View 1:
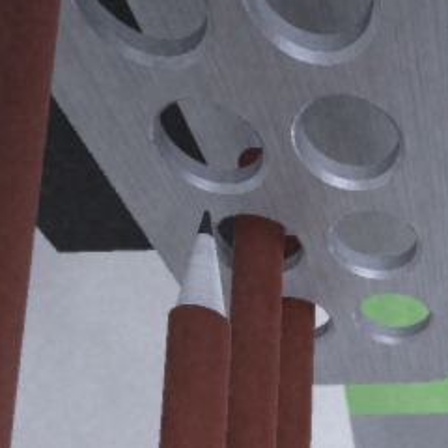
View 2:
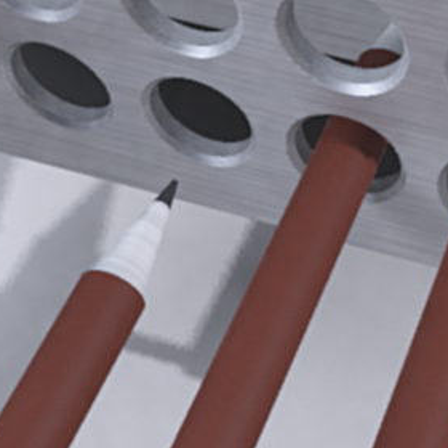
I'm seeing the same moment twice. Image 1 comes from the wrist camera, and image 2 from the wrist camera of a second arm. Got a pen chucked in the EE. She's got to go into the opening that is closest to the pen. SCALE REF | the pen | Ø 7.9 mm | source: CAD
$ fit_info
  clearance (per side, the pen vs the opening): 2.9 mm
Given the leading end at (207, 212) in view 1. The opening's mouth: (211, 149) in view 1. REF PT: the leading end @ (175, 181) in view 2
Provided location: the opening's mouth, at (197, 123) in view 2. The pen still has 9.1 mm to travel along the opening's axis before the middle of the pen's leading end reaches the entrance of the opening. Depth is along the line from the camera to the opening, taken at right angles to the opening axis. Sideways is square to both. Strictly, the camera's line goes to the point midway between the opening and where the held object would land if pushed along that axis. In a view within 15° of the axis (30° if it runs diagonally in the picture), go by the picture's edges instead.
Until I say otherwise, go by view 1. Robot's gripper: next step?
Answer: It's lined up and straight, so guide it straight in.
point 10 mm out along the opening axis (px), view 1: (207, 212)
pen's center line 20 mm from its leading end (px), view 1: (199, 344)
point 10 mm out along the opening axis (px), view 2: (164, 182)
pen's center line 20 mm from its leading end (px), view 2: (100, 314)
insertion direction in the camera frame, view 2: [0.31, -0.74, 0.59]
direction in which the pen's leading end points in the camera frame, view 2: [0.31, -0.74, 0.59]
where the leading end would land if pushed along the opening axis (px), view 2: (205, 127)
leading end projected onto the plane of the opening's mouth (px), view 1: (210, 155)
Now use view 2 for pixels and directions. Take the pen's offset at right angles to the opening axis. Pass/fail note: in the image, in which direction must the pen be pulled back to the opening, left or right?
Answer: Left
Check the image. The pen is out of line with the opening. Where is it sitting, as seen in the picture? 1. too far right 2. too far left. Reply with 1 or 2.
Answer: 1
